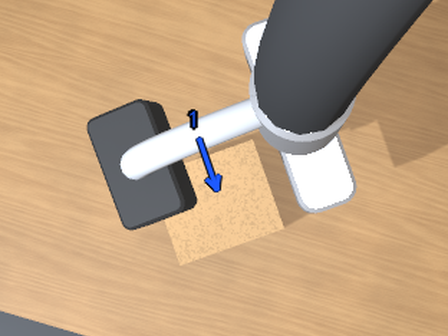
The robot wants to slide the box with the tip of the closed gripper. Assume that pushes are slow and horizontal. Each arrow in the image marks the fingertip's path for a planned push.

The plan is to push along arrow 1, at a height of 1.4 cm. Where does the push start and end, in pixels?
From [199, 139] to [216, 189]

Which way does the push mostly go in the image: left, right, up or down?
down

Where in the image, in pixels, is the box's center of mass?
[220, 203]

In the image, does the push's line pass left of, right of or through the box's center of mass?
Through it

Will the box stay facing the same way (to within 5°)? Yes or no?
Yes
